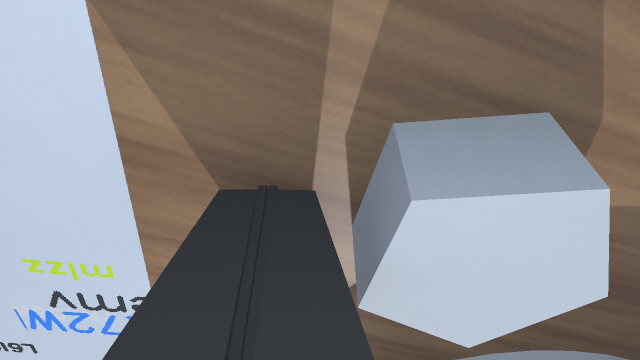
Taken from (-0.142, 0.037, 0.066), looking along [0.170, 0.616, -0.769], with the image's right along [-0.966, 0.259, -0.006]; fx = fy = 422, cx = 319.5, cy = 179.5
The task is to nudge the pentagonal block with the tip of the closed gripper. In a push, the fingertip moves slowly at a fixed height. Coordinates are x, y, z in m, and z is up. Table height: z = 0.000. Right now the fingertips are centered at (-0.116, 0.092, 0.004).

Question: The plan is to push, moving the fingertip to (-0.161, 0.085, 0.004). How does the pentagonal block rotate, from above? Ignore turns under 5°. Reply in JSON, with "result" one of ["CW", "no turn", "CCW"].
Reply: {"result": "CW"}
